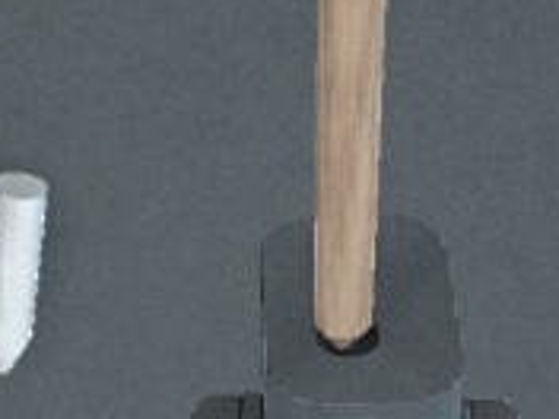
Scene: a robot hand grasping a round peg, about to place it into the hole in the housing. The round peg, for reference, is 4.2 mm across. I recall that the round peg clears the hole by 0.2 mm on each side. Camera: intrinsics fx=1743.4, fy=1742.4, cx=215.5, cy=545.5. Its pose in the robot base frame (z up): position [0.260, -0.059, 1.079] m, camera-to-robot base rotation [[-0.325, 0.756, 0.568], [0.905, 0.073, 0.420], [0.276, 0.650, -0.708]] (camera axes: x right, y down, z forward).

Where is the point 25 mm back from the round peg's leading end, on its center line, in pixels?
(350, 47)
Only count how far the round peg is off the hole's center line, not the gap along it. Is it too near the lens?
Yes
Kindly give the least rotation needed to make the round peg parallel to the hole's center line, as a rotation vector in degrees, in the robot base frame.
[1, -2, -1]
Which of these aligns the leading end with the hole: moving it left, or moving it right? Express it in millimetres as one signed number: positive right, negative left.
0
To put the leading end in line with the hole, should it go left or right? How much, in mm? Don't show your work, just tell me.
0 mm
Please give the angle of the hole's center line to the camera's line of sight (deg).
50.5 degrees
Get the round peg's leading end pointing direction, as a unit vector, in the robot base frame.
[0.91, 0.40, -0.10]
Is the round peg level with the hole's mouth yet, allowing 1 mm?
yes
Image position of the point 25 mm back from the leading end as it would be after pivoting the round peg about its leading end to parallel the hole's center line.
(349, 38)
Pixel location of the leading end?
(342, 344)
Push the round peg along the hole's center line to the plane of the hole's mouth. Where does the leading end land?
(342, 346)
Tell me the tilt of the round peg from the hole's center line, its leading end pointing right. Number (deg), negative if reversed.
-0.2
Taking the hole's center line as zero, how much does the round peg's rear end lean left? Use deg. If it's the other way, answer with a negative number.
-0.2
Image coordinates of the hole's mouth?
(348, 335)
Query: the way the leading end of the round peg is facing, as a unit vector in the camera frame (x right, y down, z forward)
[0.03, 0.66, 0.75]
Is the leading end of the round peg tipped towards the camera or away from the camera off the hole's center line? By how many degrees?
away, 2.4 degrees
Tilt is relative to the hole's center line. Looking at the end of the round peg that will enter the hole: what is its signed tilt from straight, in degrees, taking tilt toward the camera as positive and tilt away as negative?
-2.4°
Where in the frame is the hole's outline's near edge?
(347, 355)
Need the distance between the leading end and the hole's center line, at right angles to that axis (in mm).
1 mm
